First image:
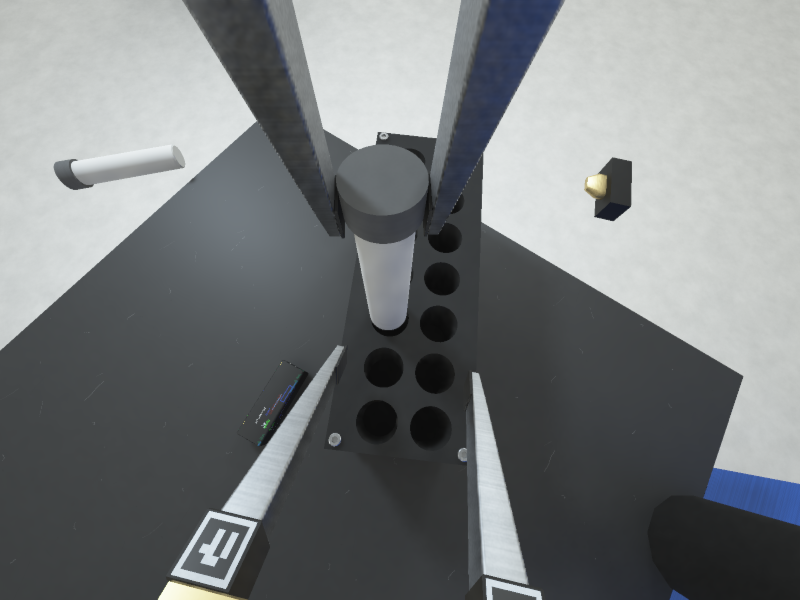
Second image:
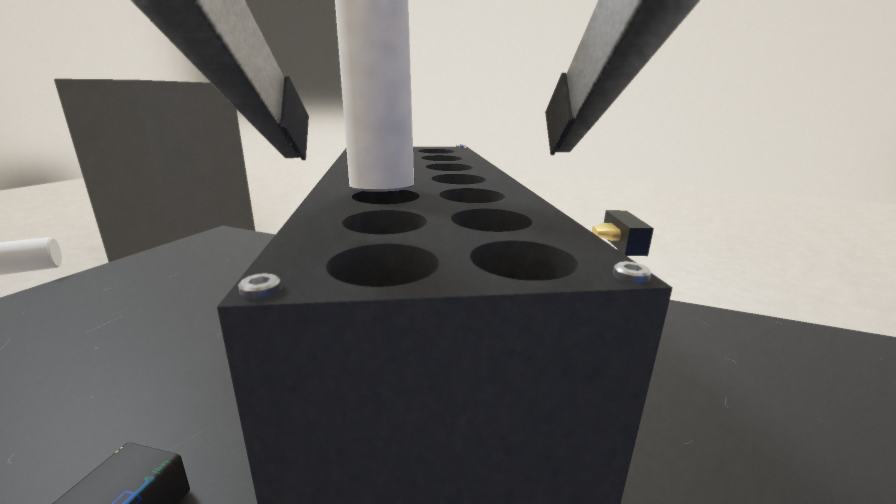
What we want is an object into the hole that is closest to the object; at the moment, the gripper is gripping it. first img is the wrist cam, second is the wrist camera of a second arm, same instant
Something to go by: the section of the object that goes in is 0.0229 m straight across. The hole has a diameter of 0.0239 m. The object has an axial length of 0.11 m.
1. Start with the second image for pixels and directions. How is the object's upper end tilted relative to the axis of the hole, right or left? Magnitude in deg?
left, 1 deg
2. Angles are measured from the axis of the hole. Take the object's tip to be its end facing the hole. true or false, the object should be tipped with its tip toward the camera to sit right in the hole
false
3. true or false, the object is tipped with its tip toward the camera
true
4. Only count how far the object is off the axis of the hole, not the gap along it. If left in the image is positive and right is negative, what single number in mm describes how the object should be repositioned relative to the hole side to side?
-1 mm
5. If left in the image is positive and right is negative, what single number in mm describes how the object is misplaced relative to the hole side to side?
+1 mm
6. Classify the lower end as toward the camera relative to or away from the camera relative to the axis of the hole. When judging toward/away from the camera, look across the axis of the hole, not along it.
away
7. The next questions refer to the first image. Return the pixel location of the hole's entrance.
[389, 318]
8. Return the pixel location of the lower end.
[388, 313]
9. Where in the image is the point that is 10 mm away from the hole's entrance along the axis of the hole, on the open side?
[389, 313]
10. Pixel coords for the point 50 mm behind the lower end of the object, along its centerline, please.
[386, 275]
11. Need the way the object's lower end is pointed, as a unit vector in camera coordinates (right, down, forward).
[-0.01, 0.38, 0.93]
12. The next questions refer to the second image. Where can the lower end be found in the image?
[382, 187]
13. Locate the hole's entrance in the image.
[386, 195]
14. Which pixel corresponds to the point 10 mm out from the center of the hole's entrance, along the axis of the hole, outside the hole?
[385, 167]
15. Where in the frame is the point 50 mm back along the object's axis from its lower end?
[373, 31]
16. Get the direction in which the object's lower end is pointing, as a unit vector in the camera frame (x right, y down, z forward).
[0.01, 0.96, 0.29]
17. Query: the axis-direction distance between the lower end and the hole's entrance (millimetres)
3 mm
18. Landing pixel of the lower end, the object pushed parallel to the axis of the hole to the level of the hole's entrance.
[382, 194]
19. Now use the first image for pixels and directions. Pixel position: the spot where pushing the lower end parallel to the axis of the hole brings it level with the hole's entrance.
[388, 314]
